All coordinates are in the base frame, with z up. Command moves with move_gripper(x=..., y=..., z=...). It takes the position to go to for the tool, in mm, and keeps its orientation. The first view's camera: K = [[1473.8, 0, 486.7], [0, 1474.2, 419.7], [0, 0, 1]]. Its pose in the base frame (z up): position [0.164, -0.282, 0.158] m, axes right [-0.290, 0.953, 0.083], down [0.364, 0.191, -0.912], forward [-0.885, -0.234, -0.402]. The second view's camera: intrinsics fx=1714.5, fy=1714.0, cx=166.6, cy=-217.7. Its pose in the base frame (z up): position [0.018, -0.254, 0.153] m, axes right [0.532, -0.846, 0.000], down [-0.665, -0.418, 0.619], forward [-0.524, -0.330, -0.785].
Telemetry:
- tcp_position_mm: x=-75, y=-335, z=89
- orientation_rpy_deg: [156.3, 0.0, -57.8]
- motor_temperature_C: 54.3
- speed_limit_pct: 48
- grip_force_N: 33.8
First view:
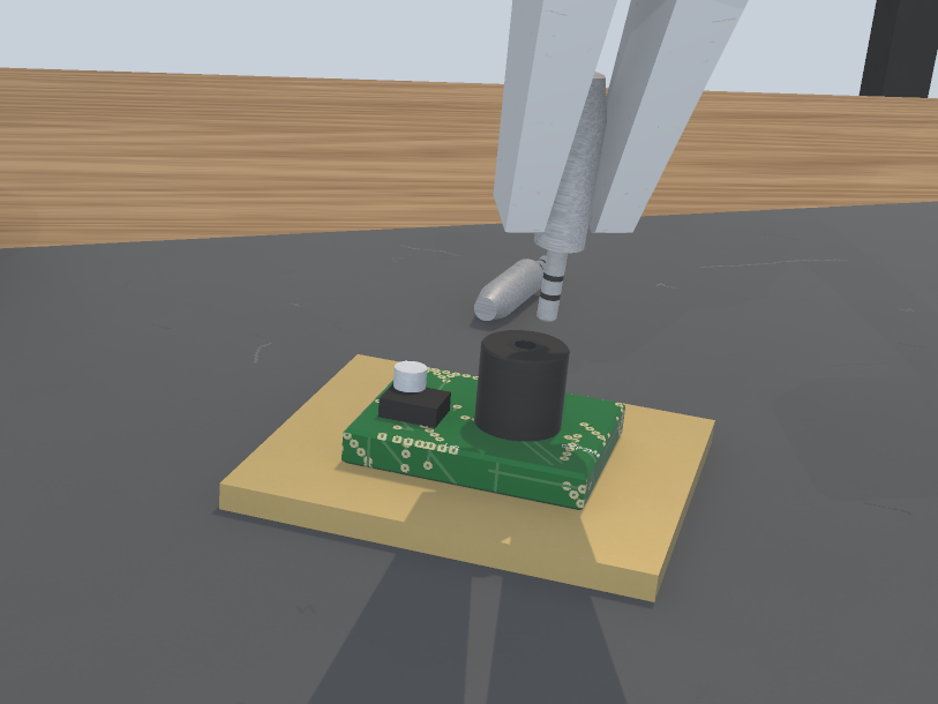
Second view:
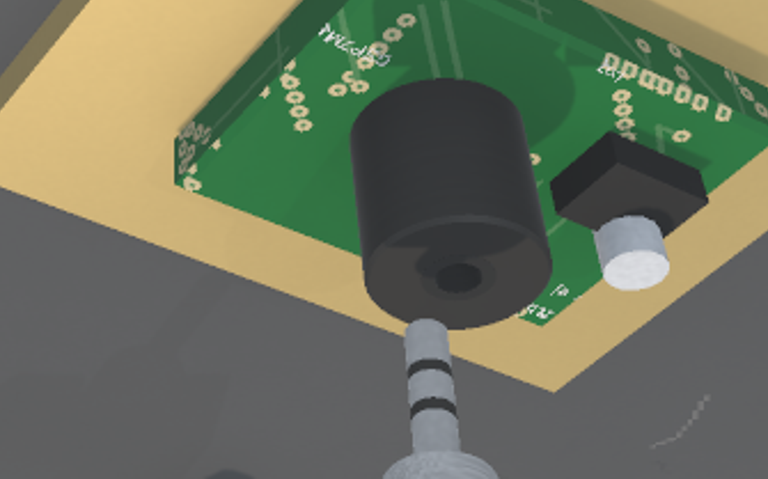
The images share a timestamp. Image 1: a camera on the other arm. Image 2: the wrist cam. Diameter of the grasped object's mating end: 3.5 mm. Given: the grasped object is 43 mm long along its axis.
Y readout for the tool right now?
-335
